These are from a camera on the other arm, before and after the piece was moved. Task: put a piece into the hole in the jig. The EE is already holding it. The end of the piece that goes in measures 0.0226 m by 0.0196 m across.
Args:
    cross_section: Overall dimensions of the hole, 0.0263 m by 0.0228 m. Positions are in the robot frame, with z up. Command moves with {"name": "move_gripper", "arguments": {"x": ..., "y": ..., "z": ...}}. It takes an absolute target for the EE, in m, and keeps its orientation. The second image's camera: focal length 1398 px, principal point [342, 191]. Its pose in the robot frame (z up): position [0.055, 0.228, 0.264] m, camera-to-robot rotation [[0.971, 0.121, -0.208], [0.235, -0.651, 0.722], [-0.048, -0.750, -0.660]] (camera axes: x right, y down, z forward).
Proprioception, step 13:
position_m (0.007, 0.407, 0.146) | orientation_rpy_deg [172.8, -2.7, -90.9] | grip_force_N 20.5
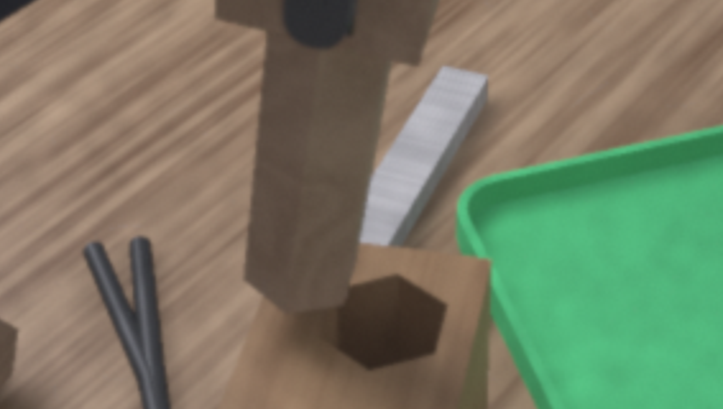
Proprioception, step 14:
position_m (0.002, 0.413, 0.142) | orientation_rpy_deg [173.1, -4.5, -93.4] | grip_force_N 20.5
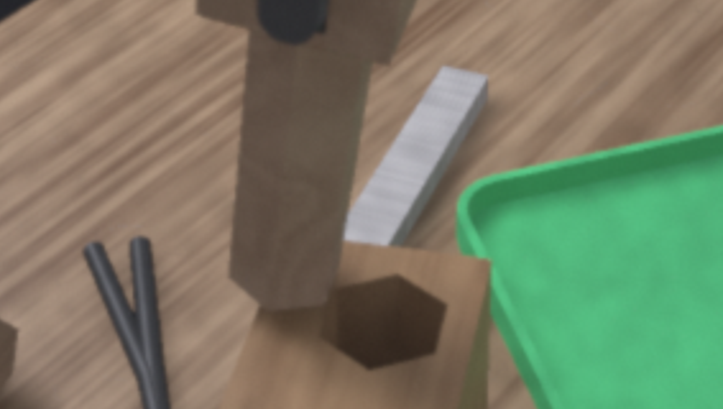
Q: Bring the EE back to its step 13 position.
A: {"name": "move_gripper", "arguments": {"x": 0.007, "y": 0.407, "z": 0.146}}
